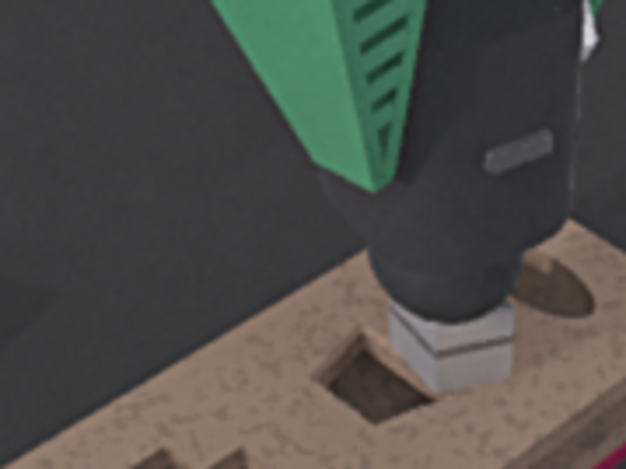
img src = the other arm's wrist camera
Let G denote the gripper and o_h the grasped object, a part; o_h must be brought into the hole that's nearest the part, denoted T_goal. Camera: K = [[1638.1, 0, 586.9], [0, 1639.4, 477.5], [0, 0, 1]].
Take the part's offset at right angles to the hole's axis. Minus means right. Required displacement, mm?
9.9 mm
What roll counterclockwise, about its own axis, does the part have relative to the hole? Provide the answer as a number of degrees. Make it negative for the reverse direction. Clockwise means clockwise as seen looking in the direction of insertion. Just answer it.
-12
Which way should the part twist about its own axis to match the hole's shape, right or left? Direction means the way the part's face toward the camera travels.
right
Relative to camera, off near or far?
Far
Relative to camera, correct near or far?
Near
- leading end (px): [445, 357]
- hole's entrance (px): [375, 378]
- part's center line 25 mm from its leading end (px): [445, 220]
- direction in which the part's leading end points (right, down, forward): [-0.07, 0.67, 0.74]
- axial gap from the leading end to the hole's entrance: 0.2 mm
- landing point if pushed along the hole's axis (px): [445, 357]
